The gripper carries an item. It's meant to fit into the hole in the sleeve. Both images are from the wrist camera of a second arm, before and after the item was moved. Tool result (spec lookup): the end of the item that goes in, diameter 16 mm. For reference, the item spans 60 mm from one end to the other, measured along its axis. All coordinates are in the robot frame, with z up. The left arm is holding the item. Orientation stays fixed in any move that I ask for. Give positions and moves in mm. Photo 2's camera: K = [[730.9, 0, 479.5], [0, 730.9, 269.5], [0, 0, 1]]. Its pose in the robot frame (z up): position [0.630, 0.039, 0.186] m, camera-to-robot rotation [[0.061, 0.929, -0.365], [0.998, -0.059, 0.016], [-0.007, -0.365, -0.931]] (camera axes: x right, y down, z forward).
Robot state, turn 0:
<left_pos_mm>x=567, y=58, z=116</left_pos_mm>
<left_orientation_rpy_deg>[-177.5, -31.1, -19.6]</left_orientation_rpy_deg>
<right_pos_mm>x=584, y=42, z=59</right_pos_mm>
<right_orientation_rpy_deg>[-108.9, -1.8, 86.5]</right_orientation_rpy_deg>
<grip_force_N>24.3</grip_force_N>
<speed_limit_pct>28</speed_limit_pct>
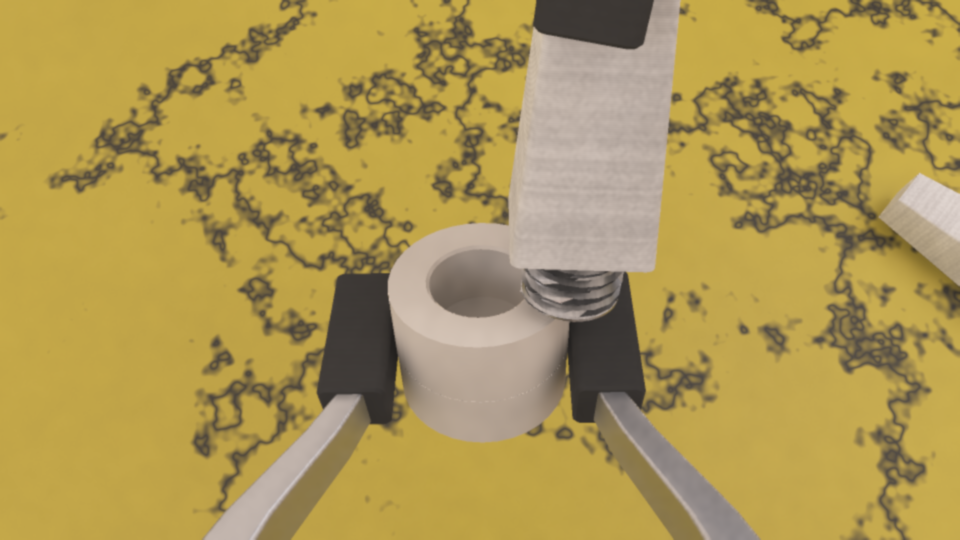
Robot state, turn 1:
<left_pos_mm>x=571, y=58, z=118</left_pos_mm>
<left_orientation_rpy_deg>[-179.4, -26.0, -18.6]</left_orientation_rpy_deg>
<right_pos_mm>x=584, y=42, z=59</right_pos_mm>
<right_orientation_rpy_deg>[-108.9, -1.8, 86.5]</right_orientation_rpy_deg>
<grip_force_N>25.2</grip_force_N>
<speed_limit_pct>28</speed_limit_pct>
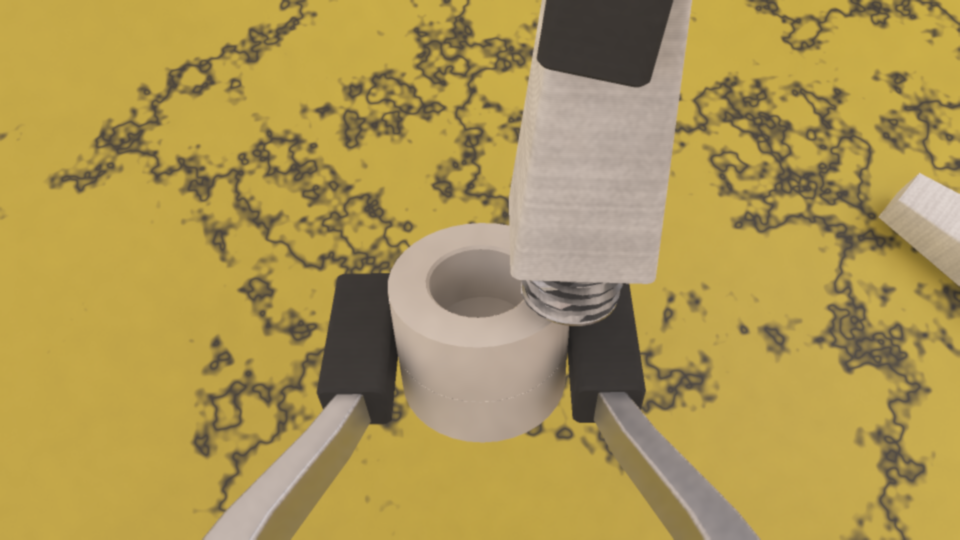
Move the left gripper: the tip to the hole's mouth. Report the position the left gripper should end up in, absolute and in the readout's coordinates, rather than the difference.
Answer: x=567, y=44, z=115
